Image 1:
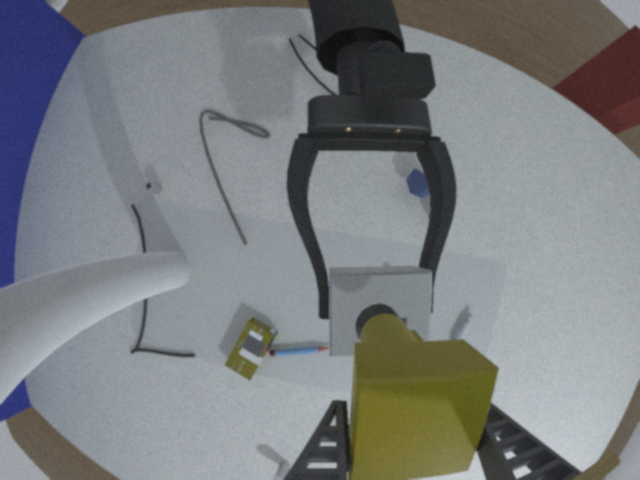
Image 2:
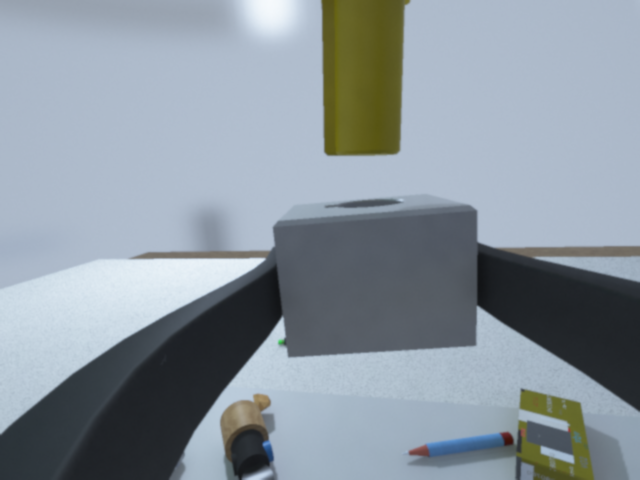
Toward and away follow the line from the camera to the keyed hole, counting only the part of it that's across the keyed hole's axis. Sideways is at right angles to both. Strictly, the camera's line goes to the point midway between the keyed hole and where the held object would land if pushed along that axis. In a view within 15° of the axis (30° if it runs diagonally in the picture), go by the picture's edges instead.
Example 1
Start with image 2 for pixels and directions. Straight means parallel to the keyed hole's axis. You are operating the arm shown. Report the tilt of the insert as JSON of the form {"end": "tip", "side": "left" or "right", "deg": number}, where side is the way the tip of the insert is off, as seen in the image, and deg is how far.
{"end": "tip", "side": "left", "deg": 4}

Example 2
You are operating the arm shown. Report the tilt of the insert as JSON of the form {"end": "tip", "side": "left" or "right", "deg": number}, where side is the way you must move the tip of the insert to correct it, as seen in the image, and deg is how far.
{"end": "tip", "side": "right", "deg": 4}

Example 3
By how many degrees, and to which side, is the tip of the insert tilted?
4° to the left
